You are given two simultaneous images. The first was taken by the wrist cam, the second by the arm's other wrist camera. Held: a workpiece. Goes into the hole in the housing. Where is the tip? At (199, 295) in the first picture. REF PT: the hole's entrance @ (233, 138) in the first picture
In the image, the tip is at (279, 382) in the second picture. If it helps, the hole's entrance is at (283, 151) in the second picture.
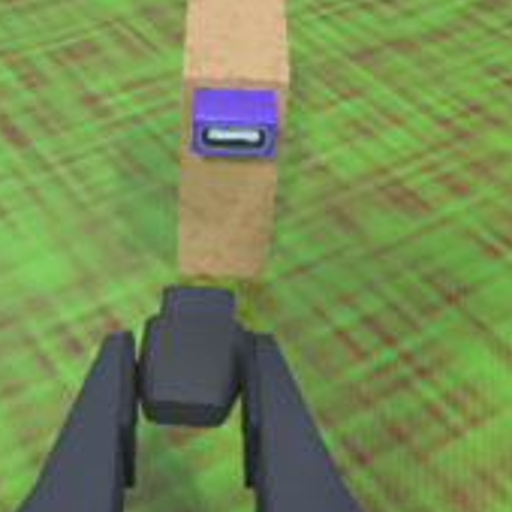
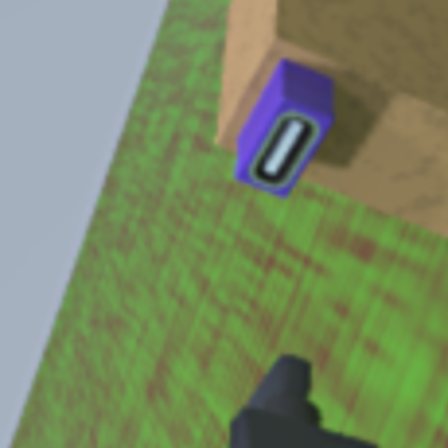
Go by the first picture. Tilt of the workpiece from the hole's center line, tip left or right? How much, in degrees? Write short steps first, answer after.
Tip at (199, 295)
20 mm back along its center line: (188, 384)
If it were straight, that would be at (195, 386)
The difference has a component of 7.6 px left
At about 6.4 px/mm, that's 7.6 / 6.4 = 1.2 mm
Its back end leans asin(1.2 / 20) = 3° that way, so its tip points right
Answer: right, 3°

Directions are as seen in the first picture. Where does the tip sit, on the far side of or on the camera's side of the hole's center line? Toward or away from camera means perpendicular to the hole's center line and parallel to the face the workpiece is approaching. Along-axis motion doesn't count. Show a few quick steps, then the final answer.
The first picture: tip at (199, 295), hole at (233, 138)
The second picture: tip at (279, 382), hole at (283, 151)
Let g be the gap along the axis, d the offset away from the first picture's camera, and s the offset to the right in the first picture
s ≈ -5.6 mm
In the first picture it looks 26.3 mm out along the axis: 0.59 g + 0.81 d + 0.02 s = 26.3
In the second picture it looks 0.5 mm across the axis (right is positive): 0.93 d + 0.38 s = 0.5
Solving: g = 40.9 mm, d = 2.8 mm
Answer: far side

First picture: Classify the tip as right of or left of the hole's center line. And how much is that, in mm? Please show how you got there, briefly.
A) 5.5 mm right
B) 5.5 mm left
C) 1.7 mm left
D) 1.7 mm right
Tip at (199, 295), hole at (233, 138)
Gap along the axis ≈ 40.8 mm
Pushed straight in, it lands at (205, 149)
Its miss has a component of 27.9 px left
Scale that way ≈ 5.03 px/mm
Offset = 27.9 / 5.03 = 5.5 mm
Answer: B

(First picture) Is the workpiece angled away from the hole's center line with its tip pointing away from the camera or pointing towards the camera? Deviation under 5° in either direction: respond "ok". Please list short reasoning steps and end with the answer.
If it were straight, the workpiece would be seen about 46° from end-on
It's seen about 44° from end-on
Its back end leans 46 - 44 = 2° towards the camera, so its tip points away from the camera
Answer: ok

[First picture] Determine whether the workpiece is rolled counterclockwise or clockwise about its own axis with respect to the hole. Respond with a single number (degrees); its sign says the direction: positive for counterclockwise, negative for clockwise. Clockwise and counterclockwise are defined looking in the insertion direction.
2

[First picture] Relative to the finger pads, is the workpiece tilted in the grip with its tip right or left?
right
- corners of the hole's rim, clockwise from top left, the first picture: (202, 125), (266, 128), (264, 150), (200, 147)
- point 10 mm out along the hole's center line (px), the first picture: (233, 169)
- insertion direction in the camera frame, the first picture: [0.04, -0.74, 0.67]
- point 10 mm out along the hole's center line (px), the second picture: (282, 194)
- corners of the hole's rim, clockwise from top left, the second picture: (286, 112), (318, 125), (280, 187), (250, 175)
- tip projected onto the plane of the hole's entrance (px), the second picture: (285, 184)

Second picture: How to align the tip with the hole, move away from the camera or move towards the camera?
towards
